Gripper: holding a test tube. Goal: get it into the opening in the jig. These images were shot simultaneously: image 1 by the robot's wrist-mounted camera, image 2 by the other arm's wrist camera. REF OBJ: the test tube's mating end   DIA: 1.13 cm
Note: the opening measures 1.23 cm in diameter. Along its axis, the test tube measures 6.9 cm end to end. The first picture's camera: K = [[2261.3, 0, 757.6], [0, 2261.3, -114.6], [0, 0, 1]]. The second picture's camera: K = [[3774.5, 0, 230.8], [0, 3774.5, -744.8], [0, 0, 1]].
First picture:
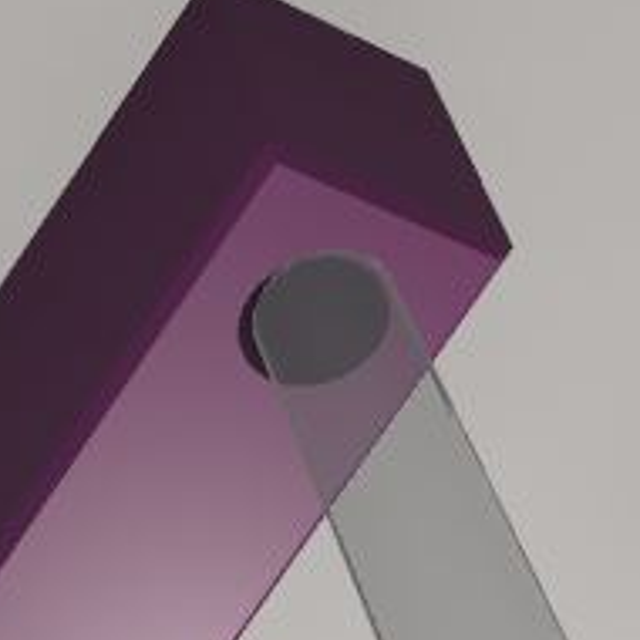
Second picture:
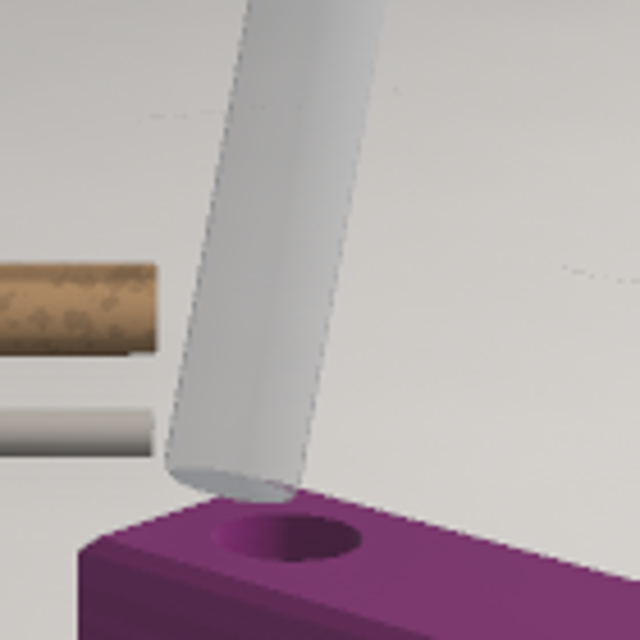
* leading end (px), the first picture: [320, 300]
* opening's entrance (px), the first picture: [314, 322]
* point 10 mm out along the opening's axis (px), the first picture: [338, 394]
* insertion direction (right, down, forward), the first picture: [-0.35, -0.39, 0.85]
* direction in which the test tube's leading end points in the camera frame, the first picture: [-0.43, -0.52, 0.74]
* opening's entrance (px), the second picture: [287, 537]
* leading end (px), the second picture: [230, 485]
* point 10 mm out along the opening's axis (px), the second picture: [289, 413]
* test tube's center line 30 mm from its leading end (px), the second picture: [296, 116]
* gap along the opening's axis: 4.0 mm
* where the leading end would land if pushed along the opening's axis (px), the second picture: [229, 534]
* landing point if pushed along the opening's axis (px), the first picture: [310, 272]
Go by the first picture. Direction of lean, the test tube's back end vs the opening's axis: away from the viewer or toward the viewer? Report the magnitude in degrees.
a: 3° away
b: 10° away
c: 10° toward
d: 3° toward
b
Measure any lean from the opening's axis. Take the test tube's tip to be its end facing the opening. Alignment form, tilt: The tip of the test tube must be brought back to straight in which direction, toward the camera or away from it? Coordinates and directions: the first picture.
The tip must be brought back 10° away from the camera.
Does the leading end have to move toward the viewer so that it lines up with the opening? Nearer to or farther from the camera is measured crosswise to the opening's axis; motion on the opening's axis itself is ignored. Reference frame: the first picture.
no
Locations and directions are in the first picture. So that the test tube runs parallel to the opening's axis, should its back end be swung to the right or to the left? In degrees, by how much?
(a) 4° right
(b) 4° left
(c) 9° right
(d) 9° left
b
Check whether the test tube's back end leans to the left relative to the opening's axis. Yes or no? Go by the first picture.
no
